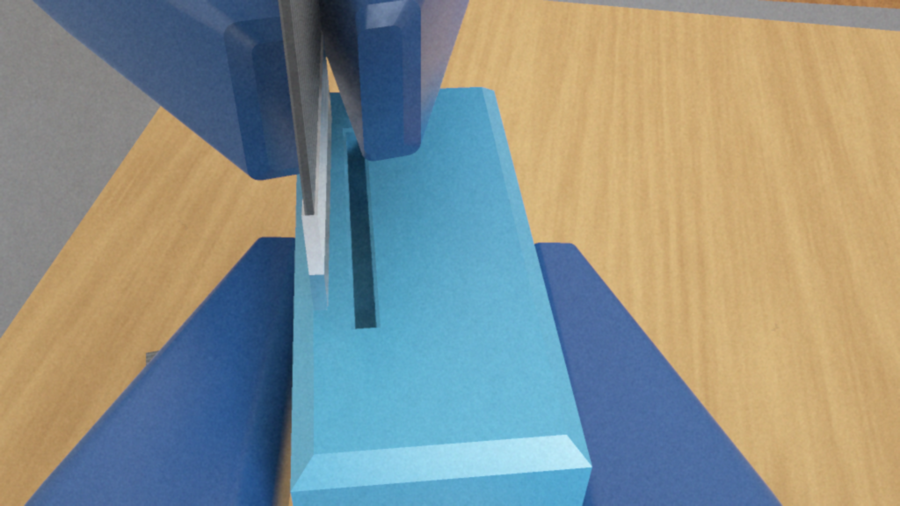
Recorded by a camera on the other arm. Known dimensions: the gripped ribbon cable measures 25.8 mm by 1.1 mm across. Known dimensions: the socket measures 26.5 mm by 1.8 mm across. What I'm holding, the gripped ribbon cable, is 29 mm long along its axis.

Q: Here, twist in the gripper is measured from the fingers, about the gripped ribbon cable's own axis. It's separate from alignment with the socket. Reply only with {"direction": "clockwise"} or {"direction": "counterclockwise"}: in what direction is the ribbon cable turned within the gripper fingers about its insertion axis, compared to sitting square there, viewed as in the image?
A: {"direction": "clockwise"}
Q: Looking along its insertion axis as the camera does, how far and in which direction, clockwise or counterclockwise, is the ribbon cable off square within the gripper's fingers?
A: It's 12° clockwise off square in the fingers.
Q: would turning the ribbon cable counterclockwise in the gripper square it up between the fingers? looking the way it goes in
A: yes
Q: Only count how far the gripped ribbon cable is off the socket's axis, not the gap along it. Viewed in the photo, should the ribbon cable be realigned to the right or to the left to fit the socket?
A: Right
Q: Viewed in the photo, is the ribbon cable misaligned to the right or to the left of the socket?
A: Left
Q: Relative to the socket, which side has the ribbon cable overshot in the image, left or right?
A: Left
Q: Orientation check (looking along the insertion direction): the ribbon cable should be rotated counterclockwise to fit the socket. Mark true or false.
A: True
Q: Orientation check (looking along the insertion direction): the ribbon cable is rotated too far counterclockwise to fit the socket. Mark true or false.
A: False
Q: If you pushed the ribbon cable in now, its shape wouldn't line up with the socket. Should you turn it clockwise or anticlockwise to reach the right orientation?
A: Turn it anticlockwise.
